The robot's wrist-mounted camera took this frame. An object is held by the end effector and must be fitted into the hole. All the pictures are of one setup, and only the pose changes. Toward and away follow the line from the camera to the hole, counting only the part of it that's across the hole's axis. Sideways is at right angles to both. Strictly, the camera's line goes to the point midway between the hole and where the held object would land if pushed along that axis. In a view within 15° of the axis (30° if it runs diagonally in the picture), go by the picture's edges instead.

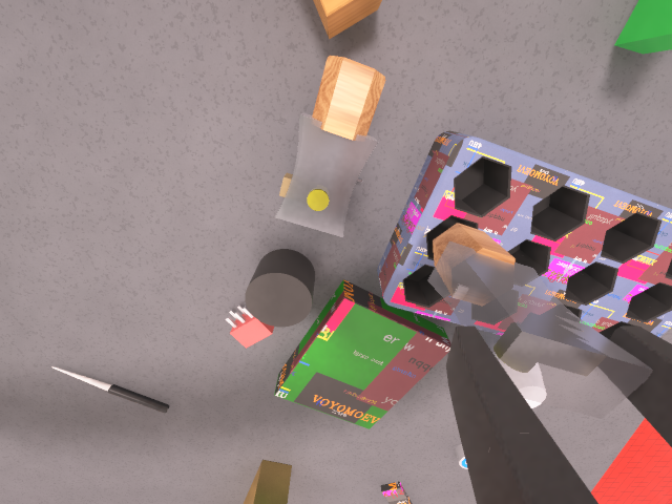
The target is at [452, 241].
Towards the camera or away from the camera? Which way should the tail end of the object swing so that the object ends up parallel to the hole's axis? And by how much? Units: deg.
2 degrees away
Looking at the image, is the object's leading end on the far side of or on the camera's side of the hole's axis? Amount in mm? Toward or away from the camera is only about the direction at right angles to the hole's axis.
0 mm
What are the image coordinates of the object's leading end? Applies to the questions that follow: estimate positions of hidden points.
[457, 247]
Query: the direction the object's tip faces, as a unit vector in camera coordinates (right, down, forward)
[0.03, -0.44, 0.90]
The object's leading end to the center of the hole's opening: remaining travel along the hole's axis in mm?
7 mm

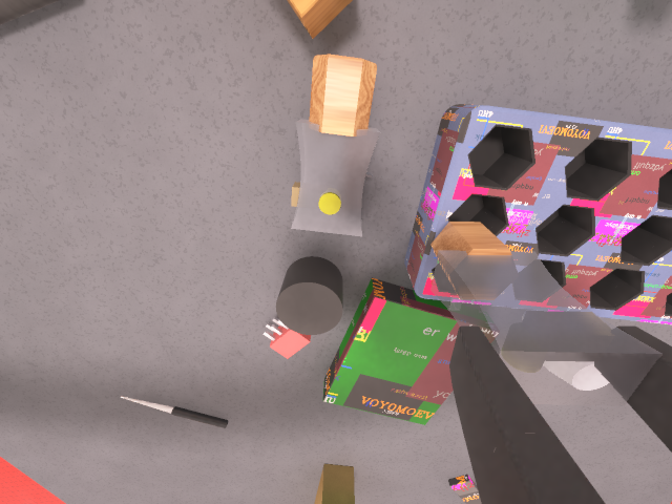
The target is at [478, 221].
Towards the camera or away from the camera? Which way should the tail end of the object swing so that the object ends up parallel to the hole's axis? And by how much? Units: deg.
0 degrees
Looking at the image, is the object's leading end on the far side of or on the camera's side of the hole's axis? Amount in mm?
2 mm to the far side
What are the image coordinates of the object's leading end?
[458, 243]
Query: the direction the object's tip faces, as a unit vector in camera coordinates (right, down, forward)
[0.02, -0.47, 0.88]
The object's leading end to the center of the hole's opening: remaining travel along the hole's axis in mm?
2 mm

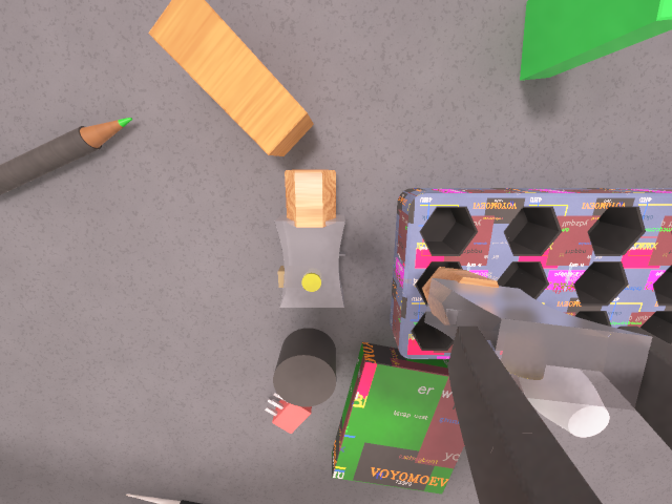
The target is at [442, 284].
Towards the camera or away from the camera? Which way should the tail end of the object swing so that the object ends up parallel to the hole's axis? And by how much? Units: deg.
8 degrees away
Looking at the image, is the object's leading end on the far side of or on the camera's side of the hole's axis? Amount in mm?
0 mm
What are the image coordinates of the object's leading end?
[447, 290]
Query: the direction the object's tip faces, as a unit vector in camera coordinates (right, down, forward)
[0.00, -0.10, 0.99]
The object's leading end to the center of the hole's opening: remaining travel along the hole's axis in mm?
8 mm

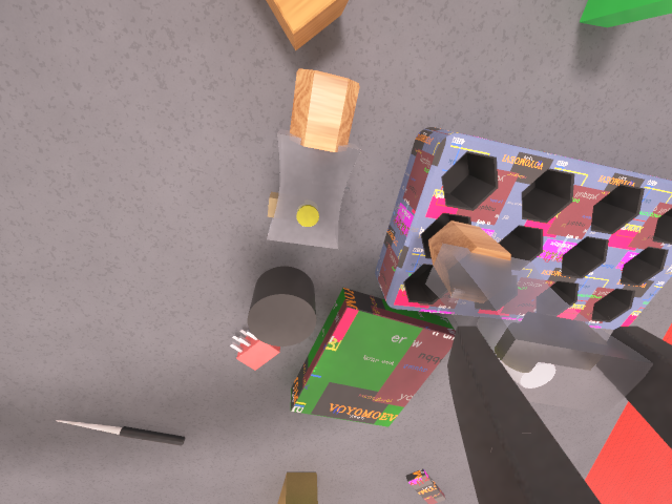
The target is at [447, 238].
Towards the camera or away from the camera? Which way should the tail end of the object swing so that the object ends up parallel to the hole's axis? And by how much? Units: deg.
5 degrees away
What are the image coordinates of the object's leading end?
[454, 245]
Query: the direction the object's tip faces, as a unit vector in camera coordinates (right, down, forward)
[0.00, -0.46, 0.89]
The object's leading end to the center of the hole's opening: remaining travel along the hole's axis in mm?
8 mm

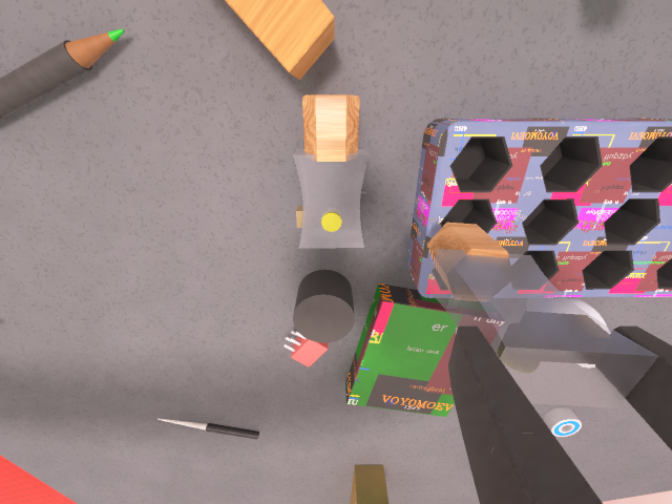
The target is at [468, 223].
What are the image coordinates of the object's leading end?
[454, 245]
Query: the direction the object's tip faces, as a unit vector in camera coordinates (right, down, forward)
[0.00, -0.46, 0.89]
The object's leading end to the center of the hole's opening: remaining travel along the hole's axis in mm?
14 mm

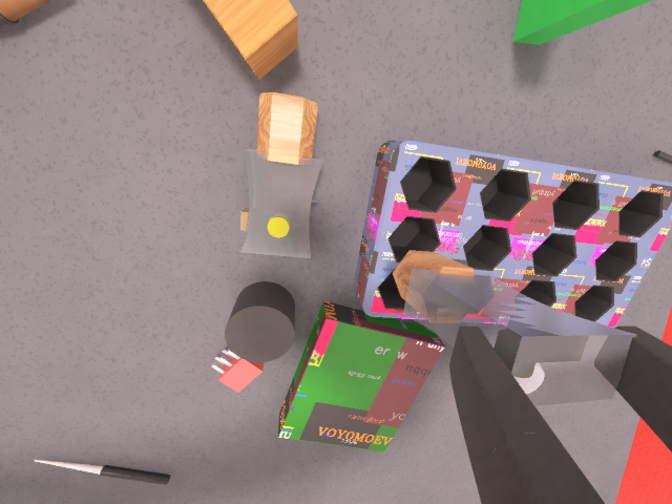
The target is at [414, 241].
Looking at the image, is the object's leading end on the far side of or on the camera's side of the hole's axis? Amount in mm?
7 mm to the far side
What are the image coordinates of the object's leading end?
[416, 273]
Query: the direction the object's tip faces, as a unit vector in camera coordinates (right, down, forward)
[-0.24, -0.24, 0.94]
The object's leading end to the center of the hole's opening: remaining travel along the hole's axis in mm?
14 mm

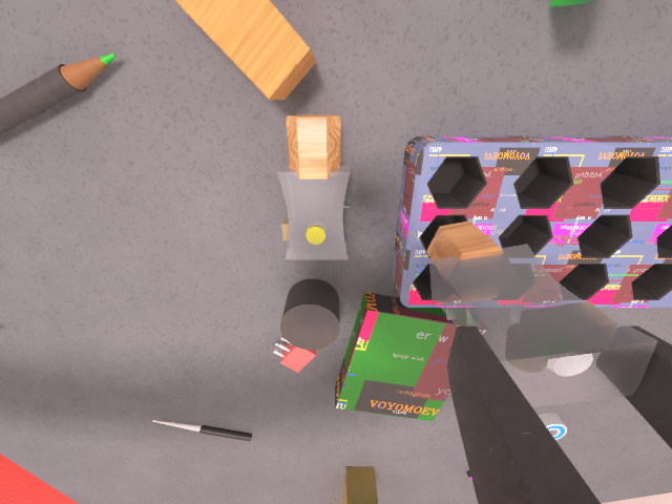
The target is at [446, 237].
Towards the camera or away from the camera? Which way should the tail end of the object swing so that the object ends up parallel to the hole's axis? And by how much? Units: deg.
0 degrees
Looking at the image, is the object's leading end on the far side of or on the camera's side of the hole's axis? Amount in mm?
4 mm to the camera's side
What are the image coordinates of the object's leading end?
[454, 245]
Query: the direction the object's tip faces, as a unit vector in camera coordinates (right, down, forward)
[0.00, -0.46, 0.89]
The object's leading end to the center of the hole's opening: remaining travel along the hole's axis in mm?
16 mm

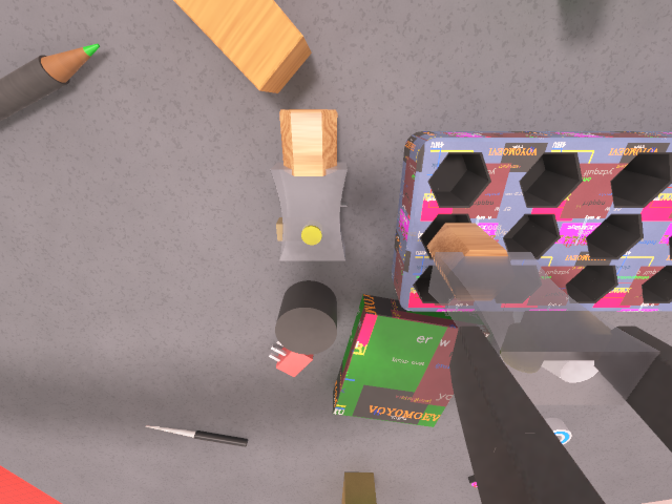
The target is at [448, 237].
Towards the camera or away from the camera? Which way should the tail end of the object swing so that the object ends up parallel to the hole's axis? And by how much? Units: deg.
0 degrees
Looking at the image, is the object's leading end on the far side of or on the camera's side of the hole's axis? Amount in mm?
0 mm
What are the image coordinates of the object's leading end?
[454, 245]
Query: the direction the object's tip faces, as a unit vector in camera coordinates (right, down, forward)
[0.00, -0.46, 0.89]
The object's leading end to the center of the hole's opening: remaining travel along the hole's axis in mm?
9 mm
